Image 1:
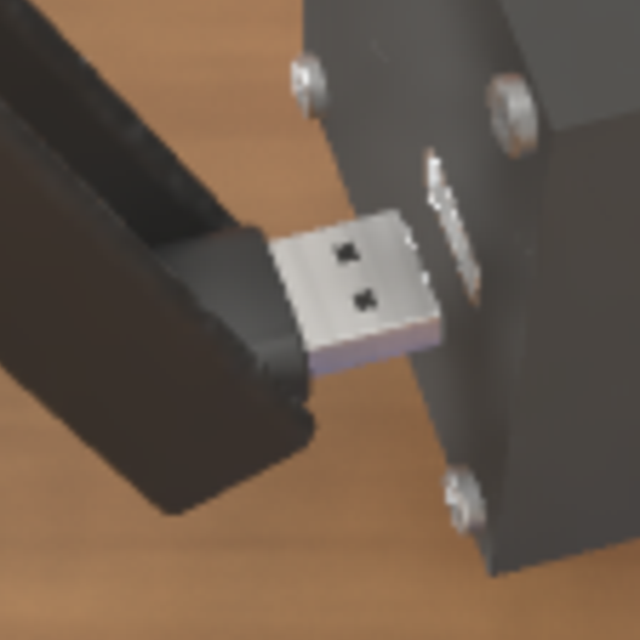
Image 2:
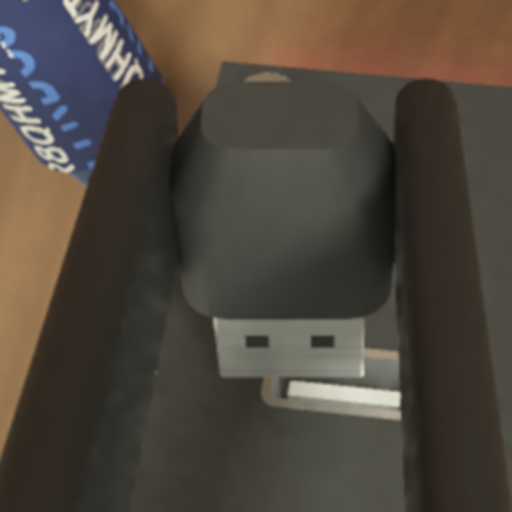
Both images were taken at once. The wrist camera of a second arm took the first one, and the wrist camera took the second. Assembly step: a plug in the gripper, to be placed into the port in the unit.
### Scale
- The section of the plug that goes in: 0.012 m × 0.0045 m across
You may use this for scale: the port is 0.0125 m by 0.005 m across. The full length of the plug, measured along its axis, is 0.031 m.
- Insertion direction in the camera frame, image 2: [0.00, 0.64, 0.77]
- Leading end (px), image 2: [292, 355]
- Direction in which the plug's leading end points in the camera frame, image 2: [0.00, 0.65, 0.76]
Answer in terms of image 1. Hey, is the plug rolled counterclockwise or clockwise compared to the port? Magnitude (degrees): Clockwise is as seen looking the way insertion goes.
7° counterclockwise
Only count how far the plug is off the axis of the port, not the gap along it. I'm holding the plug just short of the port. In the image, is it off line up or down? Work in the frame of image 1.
down
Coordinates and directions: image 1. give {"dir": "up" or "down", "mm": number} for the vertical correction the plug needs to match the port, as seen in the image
{"dir": "up", "mm": 3.5}
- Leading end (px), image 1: [420, 276]
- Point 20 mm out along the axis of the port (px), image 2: [343, 248]
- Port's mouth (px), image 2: [345, 379]
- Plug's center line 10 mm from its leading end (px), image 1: [307, 305]
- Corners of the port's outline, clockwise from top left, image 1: [431, 152], [477, 270], [473, 300], [428, 182]
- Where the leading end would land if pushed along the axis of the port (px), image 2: [294, 381]
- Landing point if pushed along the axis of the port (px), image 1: [468, 263]
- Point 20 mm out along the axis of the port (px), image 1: [227, 282]
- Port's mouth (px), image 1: [452, 226]
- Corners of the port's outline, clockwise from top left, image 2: [278, 347], [419, 362], [414, 412], [269, 397]
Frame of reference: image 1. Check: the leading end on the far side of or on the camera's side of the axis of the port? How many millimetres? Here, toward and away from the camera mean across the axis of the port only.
2.7 mm to the camera's side
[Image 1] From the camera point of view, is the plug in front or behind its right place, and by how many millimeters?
In front, 2.7 mm
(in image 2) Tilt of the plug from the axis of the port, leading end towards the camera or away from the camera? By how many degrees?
1° towards
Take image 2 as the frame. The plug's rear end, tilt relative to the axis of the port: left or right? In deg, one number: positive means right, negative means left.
0
